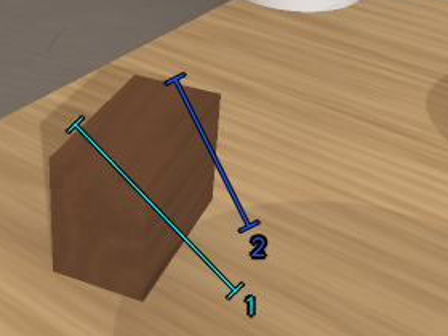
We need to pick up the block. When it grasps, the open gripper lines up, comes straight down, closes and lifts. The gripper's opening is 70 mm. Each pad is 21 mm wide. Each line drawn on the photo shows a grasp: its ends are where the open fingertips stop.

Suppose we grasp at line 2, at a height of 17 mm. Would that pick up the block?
No.
